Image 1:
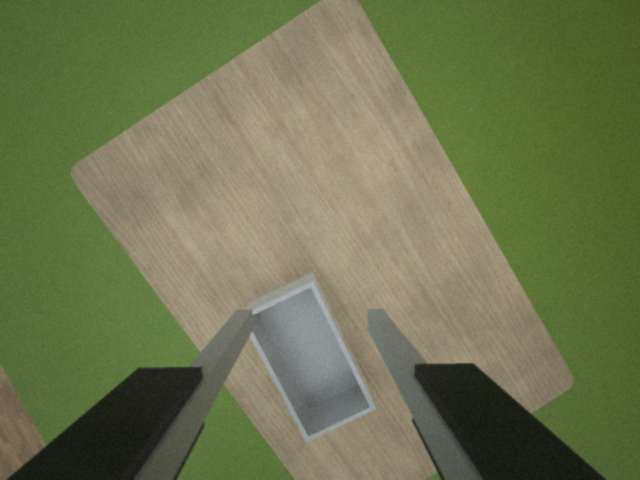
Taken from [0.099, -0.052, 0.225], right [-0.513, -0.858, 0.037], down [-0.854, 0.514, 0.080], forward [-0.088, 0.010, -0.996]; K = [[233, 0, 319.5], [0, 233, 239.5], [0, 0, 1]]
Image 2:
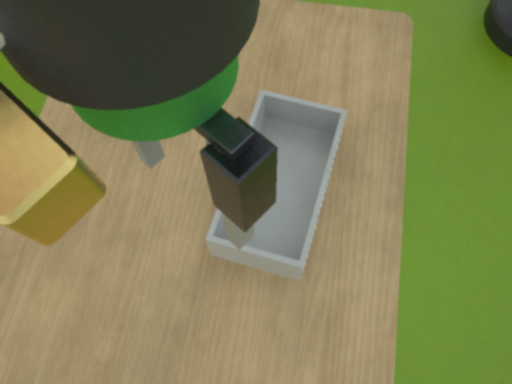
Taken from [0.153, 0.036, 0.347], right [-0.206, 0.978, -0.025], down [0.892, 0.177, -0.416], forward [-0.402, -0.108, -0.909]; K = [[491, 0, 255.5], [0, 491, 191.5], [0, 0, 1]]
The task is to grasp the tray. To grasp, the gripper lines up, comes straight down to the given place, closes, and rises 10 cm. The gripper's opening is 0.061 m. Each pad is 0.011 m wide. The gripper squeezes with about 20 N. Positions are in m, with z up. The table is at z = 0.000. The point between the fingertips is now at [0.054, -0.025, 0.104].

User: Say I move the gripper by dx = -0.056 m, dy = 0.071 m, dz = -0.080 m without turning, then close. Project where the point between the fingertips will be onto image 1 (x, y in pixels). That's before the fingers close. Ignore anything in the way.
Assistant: [275, 373]

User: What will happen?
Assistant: It's held firmly, and lifts cleanly.

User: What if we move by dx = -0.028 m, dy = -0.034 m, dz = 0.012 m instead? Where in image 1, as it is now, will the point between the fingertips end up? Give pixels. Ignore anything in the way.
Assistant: [400, 341]

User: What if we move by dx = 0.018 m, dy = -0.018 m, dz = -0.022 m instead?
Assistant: [320, 265]

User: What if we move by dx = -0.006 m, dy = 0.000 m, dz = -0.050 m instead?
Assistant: [314, 297]

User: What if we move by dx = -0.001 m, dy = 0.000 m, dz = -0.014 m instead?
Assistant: [311, 310]

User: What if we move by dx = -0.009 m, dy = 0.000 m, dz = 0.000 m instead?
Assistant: [319, 333]

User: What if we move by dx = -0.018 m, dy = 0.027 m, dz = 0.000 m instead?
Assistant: [284, 372]

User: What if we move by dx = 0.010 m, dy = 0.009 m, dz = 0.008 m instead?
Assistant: [284, 318]

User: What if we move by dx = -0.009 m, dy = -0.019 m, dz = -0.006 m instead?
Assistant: [346, 310]
